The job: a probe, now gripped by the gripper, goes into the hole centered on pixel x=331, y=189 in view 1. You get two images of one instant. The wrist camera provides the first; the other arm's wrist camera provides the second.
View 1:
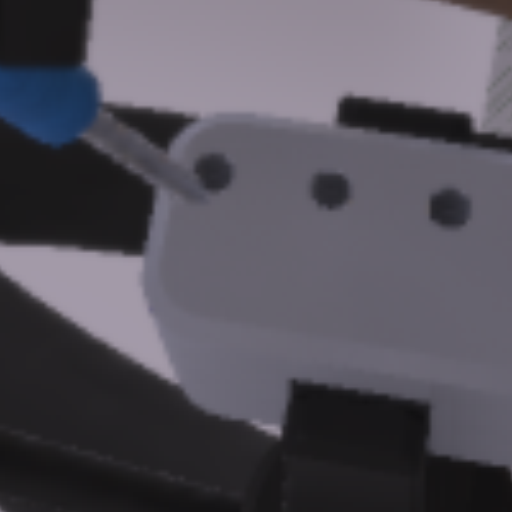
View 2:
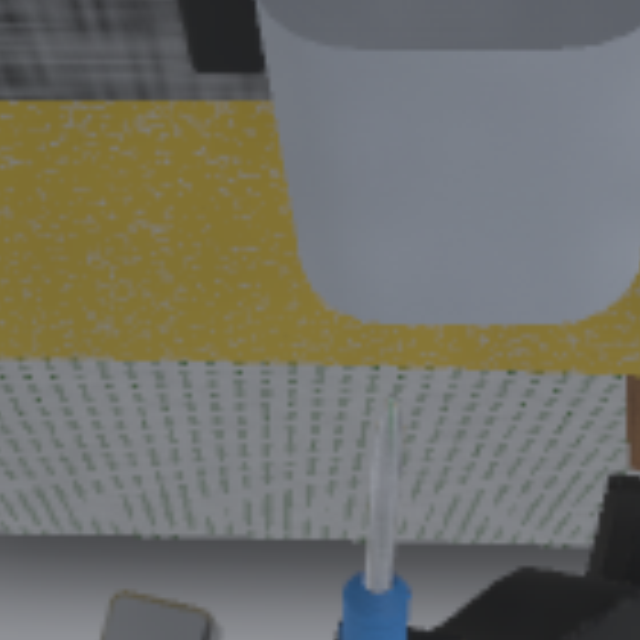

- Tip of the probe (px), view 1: (206, 201)
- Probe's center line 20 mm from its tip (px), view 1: (118, 141)
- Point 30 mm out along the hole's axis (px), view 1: (320, 84)
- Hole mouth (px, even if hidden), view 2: (535, 148)
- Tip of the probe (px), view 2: (392, 396)
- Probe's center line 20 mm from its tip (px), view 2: (381, 528)
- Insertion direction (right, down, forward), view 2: [0.00, -0.39, -0.92]
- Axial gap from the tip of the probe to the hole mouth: 29 mm
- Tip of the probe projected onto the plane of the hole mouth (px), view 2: (374, 233)
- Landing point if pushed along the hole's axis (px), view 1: (230, 290)
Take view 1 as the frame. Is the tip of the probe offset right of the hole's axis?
No
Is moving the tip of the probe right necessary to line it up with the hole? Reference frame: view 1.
Yes
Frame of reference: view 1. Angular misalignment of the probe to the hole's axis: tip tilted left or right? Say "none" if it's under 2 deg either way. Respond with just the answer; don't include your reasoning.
Right
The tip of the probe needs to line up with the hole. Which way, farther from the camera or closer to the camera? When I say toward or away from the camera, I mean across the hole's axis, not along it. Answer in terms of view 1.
Farther
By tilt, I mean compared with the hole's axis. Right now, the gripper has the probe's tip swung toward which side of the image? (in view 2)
Right
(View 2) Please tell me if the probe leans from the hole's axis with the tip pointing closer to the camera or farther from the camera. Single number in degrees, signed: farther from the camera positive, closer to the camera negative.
18
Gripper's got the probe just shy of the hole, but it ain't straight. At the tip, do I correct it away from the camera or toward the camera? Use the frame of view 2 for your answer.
Toward
